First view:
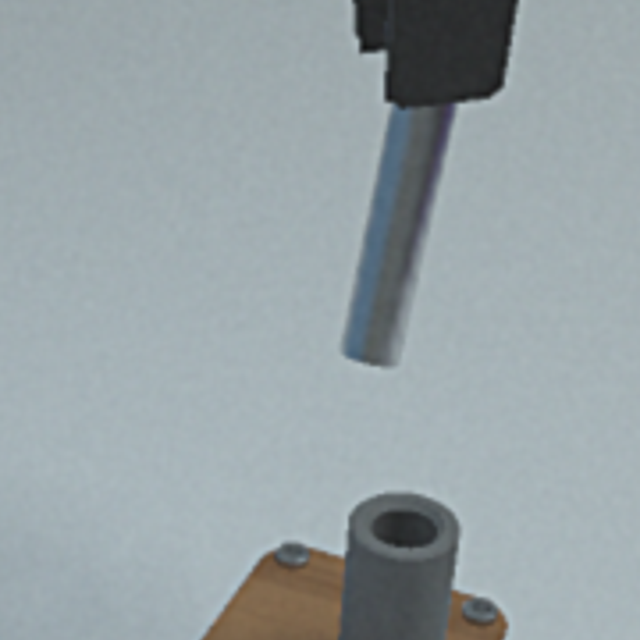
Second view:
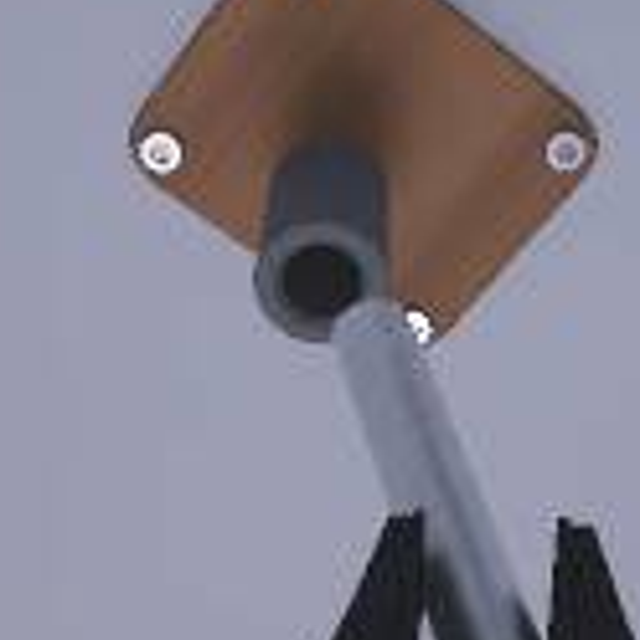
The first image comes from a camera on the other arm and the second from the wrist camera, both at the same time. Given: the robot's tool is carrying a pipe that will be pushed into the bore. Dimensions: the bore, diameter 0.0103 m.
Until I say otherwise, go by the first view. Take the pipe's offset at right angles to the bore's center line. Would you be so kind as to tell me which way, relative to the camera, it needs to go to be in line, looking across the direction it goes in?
Toward the camera
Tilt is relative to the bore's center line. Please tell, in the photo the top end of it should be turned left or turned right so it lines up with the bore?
left
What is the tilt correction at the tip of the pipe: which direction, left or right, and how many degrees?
Right, 7.0°
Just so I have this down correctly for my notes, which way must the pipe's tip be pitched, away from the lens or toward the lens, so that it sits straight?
Away
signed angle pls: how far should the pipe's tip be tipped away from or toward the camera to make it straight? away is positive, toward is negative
+17.2°
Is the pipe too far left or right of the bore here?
left
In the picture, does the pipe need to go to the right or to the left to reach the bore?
It needs to go to the right.
